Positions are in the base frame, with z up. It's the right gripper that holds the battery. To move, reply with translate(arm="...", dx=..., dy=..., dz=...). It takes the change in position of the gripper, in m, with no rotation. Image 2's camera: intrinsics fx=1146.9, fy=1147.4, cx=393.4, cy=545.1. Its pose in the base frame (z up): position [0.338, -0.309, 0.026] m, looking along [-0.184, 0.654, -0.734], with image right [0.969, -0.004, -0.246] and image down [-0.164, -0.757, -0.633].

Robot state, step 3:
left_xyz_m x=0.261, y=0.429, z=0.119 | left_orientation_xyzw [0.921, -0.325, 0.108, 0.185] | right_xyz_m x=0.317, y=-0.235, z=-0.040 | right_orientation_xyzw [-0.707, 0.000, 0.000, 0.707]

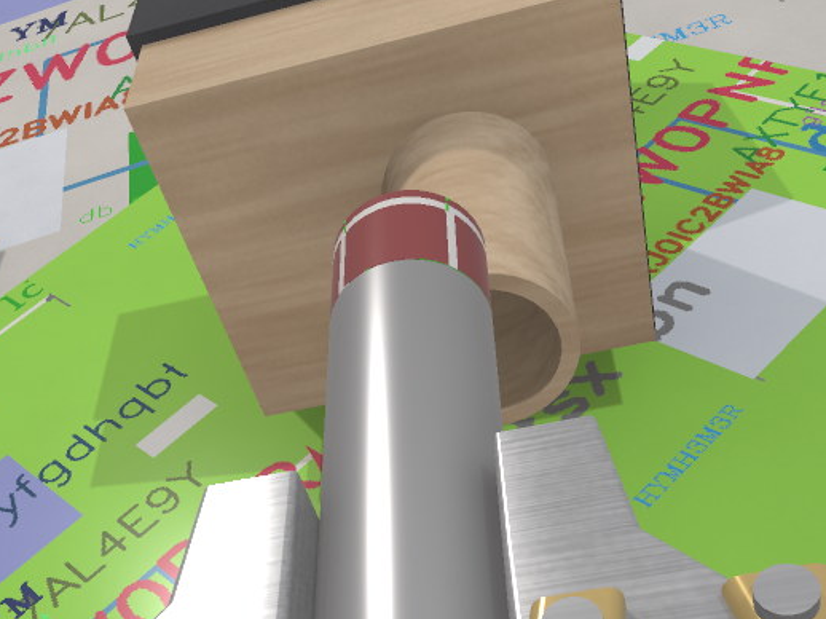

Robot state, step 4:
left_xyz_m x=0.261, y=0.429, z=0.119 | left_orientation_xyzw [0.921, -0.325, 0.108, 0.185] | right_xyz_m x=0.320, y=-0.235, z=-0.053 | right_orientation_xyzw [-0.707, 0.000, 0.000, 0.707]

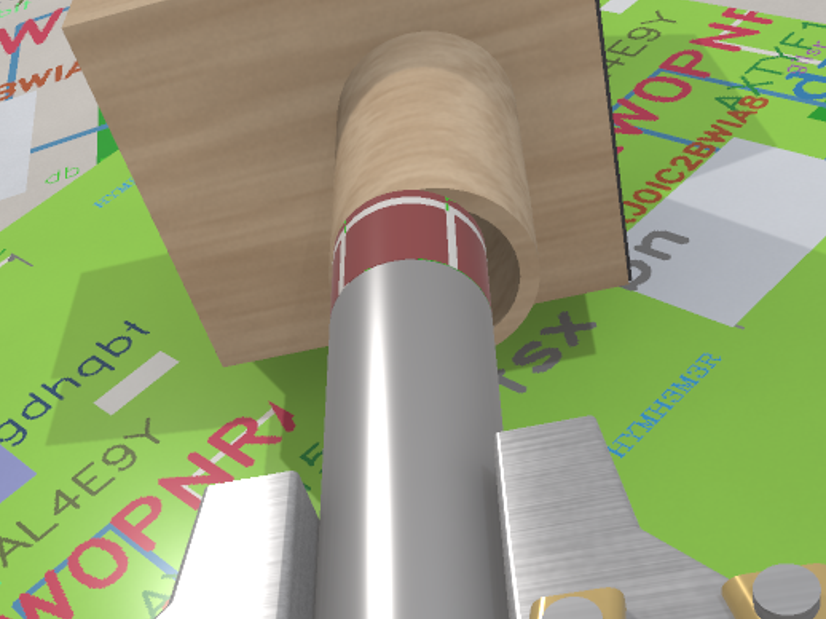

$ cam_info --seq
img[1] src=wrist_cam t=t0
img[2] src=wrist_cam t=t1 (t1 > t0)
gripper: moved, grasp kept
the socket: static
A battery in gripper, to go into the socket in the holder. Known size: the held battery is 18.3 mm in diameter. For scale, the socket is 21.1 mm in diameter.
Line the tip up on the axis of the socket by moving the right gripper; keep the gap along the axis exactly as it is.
translate(arm="right", dx=0.002, dy=0.000, dz=-0.005)

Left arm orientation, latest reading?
[0.921, -0.325, 0.108, 0.185]

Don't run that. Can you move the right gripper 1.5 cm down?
translate(arm="right", dx=0.000, dy=0.000, dz=-0.015)
